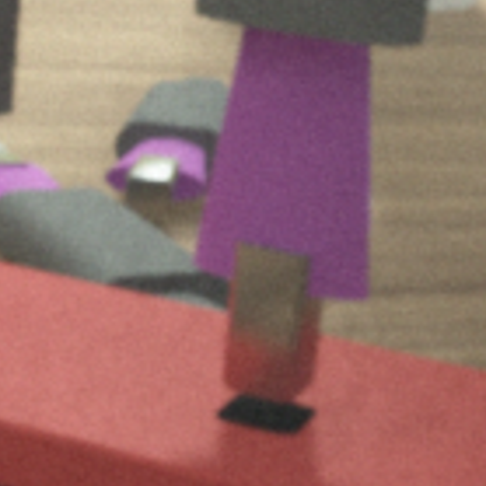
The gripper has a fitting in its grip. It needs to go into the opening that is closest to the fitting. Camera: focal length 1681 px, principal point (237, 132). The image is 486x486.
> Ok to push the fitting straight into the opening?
Yes. It's lined up and straight, so slide it straight in.
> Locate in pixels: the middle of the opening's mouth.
(266, 413)
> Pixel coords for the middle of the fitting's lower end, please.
(268, 384)
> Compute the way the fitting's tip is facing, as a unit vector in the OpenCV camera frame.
[-0.10, 0.97, 0.22]
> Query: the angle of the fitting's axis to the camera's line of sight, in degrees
69 deg
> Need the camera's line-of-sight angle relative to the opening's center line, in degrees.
68 deg
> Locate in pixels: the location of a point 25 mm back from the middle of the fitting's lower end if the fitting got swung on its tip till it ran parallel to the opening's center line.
(305, 43)
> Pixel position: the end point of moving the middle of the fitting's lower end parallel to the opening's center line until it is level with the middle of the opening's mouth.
(264, 414)
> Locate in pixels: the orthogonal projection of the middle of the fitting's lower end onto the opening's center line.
(269, 382)
